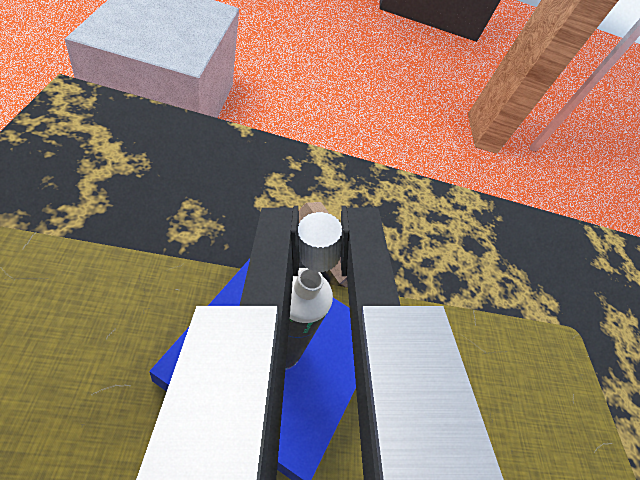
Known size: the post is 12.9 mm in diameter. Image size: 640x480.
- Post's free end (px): (310, 278)
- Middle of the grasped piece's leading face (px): (319, 254)
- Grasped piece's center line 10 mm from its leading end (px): (319, 241)
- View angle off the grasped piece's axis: 34°
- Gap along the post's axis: 15.8 mm
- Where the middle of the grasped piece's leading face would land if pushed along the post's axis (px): (311, 272)
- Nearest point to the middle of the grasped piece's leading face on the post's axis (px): (319, 260)

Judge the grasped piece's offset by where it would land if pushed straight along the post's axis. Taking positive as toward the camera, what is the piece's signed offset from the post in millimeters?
-3.3 mm

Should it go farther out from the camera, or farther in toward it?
Farther in toward the camera, 3.3 mm.

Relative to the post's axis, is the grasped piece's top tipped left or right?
Left

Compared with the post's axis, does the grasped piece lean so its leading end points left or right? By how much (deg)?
13° right
